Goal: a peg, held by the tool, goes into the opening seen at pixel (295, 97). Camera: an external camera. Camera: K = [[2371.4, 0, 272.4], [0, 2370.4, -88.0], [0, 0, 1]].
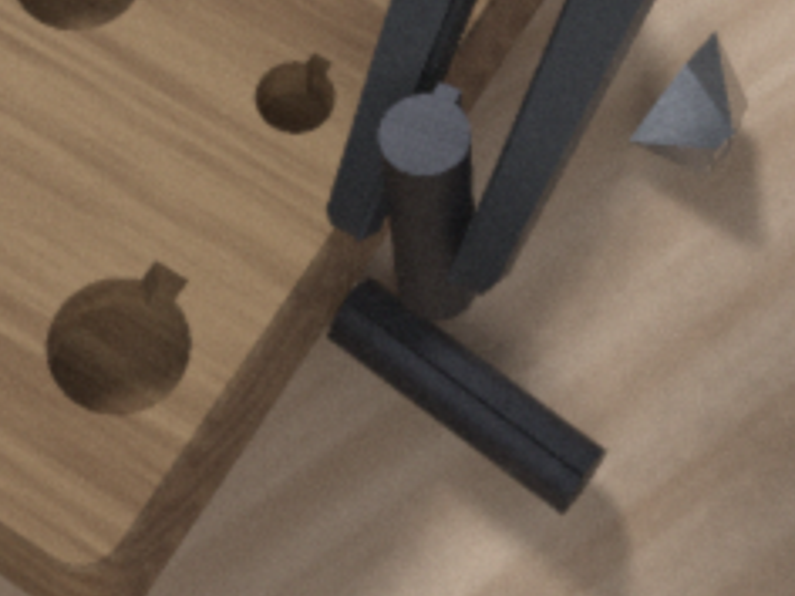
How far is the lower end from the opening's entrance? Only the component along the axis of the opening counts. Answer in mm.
1 mm

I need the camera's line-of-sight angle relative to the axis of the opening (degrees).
26.1°

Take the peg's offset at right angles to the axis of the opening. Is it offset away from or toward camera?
Toward

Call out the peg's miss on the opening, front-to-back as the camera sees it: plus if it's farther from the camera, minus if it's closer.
-24 mm

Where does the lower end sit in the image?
(437, 283)

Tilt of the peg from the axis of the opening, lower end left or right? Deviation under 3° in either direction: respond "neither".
Right

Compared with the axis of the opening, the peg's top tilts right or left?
Left

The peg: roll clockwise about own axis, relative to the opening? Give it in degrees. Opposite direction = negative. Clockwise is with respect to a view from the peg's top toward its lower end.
-5.9

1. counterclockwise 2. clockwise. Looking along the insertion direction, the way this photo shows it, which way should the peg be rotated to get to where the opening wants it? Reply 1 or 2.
2

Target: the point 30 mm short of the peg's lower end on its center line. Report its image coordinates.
(427, 166)

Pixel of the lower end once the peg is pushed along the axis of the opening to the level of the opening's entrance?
(437, 285)

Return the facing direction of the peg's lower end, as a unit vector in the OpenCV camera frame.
[0.09, 0.56, 0.82]

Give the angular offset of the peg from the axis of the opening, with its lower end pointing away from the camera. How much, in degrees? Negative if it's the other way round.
-3.4

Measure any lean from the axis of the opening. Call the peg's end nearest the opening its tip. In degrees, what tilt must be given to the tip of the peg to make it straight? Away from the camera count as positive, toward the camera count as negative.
+3.4°

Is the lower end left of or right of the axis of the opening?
Right

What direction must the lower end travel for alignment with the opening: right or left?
Left

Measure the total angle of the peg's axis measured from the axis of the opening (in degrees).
6.2°
